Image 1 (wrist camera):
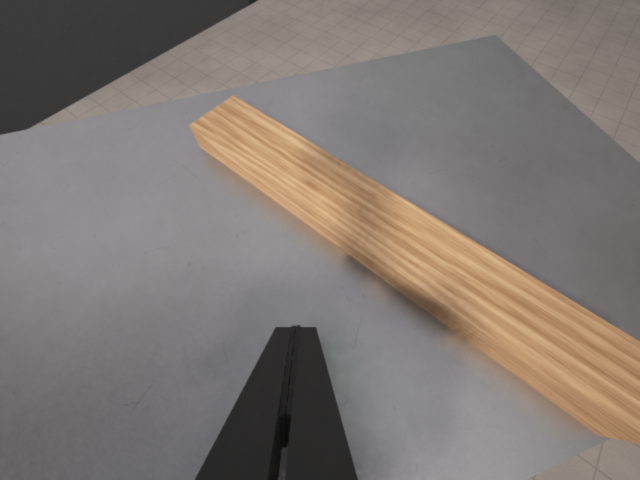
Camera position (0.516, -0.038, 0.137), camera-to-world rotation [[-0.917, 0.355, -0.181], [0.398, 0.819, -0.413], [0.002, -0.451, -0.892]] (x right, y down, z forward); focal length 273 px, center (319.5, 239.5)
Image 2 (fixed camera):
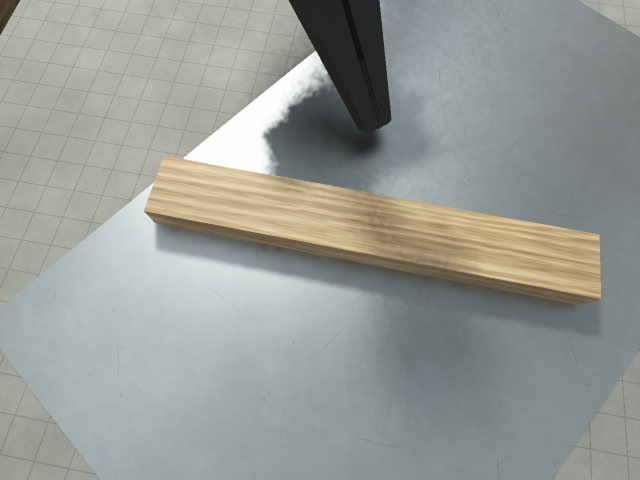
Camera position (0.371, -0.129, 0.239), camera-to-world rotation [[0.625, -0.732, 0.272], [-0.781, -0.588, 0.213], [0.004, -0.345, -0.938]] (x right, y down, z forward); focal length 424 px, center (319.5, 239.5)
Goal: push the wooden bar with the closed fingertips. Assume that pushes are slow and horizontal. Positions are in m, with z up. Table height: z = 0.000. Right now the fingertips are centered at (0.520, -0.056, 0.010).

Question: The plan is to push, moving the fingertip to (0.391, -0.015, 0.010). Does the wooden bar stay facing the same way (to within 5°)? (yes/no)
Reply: no
